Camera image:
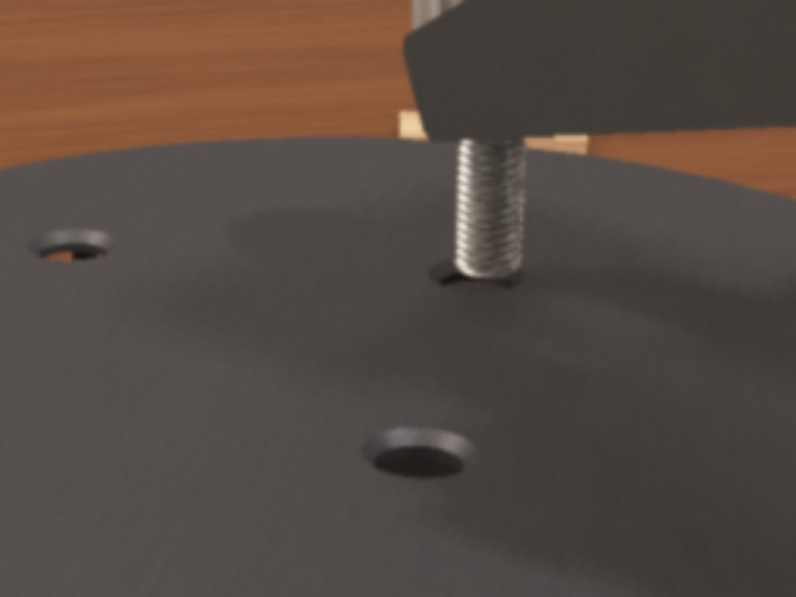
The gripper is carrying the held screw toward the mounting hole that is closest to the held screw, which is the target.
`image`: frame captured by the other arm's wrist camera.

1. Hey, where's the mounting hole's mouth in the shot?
(476, 274)

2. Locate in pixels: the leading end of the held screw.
(487, 263)

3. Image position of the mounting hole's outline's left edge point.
(439, 272)

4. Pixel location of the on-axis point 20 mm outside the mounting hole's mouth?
(484, 150)

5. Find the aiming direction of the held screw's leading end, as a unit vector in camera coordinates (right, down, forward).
[0.08, 0.80, 0.59]

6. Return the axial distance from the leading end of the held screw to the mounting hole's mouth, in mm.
2.3 mm

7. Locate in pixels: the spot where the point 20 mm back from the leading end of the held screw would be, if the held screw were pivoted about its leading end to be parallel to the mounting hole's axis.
(496, 138)

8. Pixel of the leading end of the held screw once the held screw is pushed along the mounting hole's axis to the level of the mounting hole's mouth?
(486, 278)

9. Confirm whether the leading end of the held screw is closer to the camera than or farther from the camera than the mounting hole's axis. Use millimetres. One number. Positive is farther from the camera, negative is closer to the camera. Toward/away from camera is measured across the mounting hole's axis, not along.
-1.4

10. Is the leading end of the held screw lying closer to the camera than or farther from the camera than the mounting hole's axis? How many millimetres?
Closer, 1.4 mm

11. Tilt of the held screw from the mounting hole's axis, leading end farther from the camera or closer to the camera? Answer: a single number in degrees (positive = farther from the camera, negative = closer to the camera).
10

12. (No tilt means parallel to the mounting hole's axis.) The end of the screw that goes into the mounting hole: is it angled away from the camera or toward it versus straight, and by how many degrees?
Away from the camera, 10°

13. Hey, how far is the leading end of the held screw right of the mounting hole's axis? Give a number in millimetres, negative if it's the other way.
1.6

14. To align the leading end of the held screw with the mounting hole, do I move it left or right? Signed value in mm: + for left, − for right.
1.6
